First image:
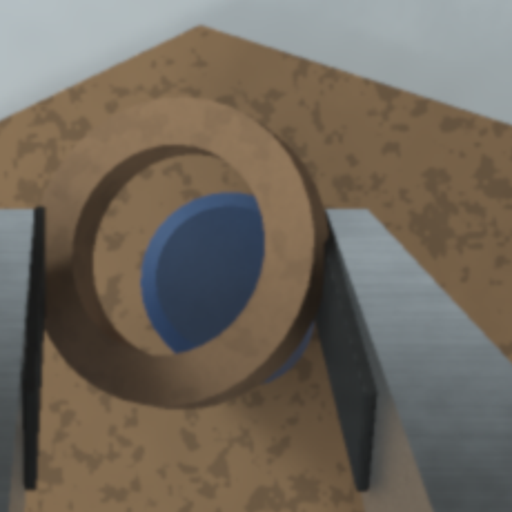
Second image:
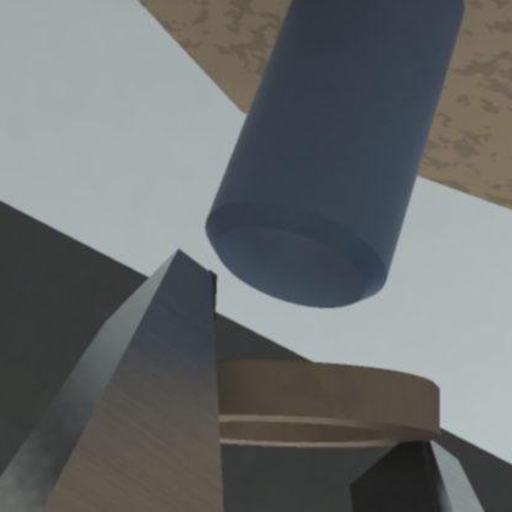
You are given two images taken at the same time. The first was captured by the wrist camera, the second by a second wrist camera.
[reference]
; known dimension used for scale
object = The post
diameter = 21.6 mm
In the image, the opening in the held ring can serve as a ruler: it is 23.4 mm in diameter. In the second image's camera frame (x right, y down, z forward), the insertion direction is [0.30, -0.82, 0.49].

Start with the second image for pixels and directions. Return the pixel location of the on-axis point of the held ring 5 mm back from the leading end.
(281, 429)

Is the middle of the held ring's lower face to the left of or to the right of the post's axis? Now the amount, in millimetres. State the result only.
right, 3 mm

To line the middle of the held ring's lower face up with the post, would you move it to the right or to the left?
left

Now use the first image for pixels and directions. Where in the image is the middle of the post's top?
(229, 279)

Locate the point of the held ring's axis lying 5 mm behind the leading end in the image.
(166, 248)

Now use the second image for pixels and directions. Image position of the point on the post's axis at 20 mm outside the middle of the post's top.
(234, 432)

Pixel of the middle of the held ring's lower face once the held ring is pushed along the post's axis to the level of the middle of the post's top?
(313, 290)

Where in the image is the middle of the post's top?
(289, 269)

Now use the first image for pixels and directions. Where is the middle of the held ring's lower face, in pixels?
(185, 255)

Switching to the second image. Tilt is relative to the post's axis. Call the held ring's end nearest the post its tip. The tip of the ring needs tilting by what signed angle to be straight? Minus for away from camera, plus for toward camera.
-12°

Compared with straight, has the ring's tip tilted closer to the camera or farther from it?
Closer to the camera.

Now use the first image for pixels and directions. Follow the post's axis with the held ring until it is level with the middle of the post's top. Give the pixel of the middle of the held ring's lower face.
(191, 268)

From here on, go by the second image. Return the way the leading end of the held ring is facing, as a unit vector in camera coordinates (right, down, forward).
[0.03, -0.96, 0.29]

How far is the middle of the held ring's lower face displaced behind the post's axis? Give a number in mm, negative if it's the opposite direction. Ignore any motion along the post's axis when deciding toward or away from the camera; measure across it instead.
3

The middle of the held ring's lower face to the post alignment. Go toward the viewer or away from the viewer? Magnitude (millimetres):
toward, 3 mm

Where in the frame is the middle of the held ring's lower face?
(283, 383)

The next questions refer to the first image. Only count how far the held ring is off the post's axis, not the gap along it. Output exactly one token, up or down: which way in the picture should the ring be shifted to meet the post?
down

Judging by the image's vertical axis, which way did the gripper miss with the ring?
Up
